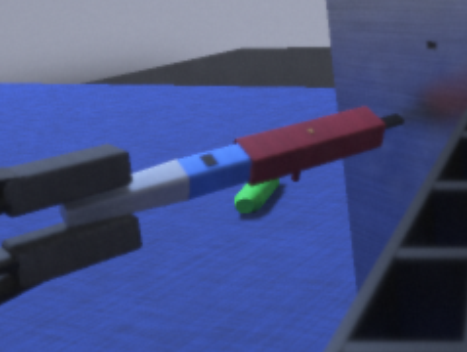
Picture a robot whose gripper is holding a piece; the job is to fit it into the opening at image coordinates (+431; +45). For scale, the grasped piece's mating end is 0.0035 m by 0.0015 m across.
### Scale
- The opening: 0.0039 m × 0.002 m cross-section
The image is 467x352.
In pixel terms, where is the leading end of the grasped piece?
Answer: (400, 118)
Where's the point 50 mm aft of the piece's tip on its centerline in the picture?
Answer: (211, 171)
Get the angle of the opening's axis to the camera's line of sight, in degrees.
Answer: 53°
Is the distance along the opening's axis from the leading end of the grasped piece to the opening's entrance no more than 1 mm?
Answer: Yes
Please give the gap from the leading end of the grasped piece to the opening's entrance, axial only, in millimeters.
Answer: 0.1 mm
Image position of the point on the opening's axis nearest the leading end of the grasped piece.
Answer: (431, 45)
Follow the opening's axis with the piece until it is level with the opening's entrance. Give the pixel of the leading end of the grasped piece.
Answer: (400, 118)
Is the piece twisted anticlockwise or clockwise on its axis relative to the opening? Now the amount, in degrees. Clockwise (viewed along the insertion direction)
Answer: Can't tell exactly from this view: probably between 55° clockwise and 2° clockwise. A closer look or another angle would help.
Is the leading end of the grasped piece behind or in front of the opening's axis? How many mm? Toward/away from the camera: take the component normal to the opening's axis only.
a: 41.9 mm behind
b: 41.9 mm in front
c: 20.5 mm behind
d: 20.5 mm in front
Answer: c
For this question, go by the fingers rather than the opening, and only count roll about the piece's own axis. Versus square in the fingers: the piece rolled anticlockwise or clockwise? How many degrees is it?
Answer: Hard to tell from this view: probably between 52° clockwise and 1° anticlockwise. A closer look or another angle would help.
